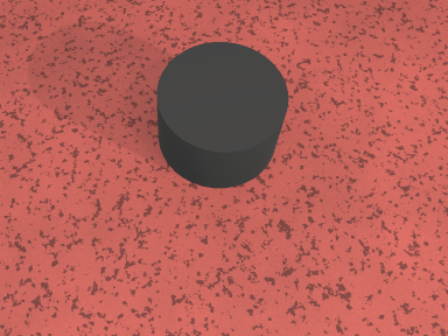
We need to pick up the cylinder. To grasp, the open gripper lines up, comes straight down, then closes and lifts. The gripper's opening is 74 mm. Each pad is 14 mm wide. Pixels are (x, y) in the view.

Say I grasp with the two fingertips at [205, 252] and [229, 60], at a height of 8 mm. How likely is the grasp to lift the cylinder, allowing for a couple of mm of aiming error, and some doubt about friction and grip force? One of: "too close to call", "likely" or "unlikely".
likely
